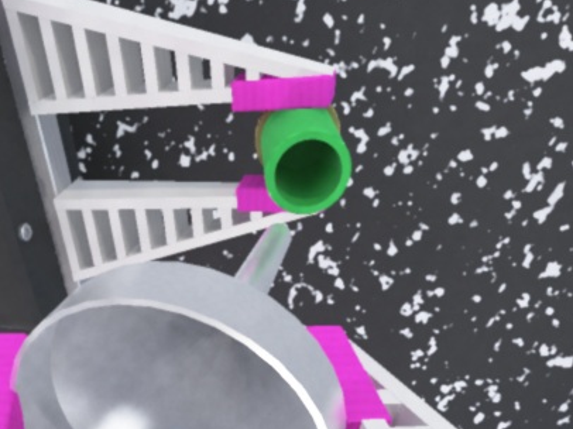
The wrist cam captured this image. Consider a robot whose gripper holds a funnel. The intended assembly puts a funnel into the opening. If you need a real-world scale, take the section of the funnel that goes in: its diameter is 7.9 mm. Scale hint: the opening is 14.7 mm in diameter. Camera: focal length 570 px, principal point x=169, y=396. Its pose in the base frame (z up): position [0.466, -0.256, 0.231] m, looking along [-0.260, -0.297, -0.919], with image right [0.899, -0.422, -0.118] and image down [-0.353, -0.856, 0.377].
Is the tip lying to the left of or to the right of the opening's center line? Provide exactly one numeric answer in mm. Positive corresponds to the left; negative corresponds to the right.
+9.2

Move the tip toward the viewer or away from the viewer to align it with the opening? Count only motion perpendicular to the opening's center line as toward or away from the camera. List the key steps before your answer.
Tip at x=277, y=236, opening at x=307, y=174
Gap along the axis ≈ 3.5 mm
Pushed straight in, it lands at x=277, y=230
Its miss has a component of 45.5 px away from the viewer
Scale that way ≈ 4.22 px/mm
Offset = 45.5 / 4.22 = 10.8 mm
So: toward

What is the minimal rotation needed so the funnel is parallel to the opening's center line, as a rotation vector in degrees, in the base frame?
[7, 13, 4]

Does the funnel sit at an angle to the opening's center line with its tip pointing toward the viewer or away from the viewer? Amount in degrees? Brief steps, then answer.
Tip at x=277, y=236
50 mm back along its center line: x=215, y=349
If it were straight, that would be at x=295, y=361
The difference has a component of 22.8 px toward the viewer
At about 4.98 px/mm, that's 22.8 / 4.98 = 4.6 mm
Its tail end leans asin(4.6 / 50) = 5° that way, so its tip points away from the viewer
So: away, 5 degrees

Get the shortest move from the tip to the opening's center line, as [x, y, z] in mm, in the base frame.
[10.4, 8.9, 3.6]

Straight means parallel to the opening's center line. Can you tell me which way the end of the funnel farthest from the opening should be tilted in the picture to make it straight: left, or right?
Right

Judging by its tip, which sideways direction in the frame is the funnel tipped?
Right

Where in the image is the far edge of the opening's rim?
x=313, y=205

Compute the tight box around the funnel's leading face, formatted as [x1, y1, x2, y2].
[264, 223, 291, 249]

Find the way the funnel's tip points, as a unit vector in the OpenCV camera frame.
[0.35, -0.59, 0.73]

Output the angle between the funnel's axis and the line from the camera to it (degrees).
24 degrees

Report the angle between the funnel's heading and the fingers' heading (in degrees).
24 degrees
